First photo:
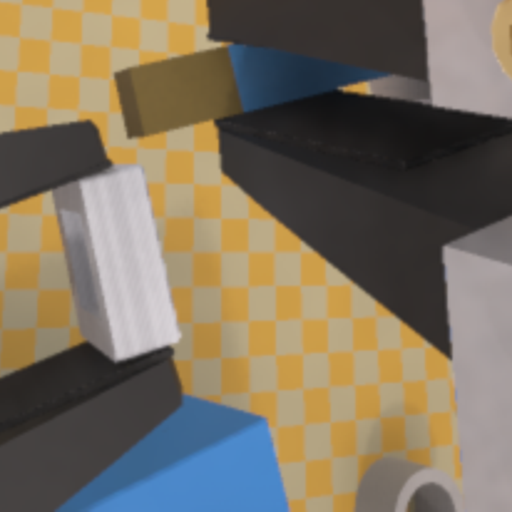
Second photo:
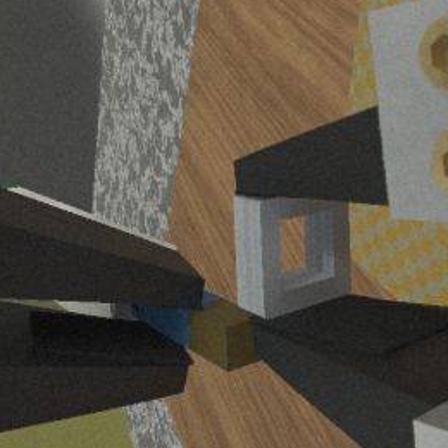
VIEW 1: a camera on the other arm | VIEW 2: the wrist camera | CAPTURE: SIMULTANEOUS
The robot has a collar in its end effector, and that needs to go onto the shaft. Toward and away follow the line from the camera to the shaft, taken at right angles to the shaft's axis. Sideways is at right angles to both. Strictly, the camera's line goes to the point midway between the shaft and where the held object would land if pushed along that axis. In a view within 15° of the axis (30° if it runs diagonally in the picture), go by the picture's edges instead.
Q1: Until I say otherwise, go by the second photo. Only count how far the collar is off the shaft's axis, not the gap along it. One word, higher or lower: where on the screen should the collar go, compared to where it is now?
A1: lower
